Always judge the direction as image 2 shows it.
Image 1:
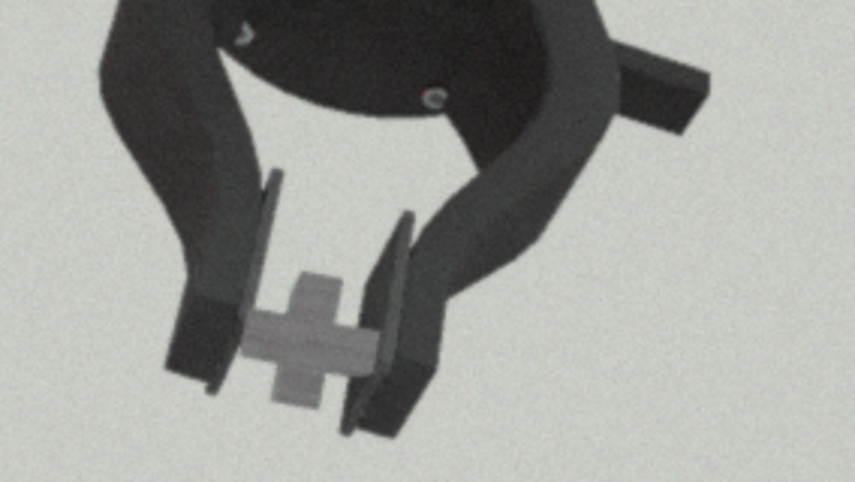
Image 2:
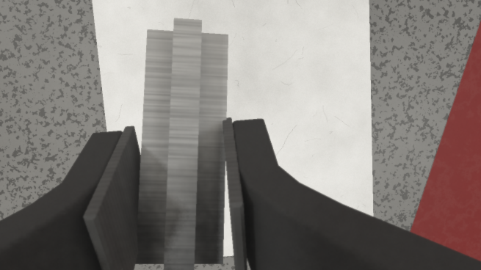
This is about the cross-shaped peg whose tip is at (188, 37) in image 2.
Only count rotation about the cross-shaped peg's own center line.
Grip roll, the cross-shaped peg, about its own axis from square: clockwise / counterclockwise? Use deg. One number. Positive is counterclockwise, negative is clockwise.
-6

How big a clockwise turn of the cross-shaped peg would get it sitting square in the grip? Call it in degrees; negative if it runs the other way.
-6
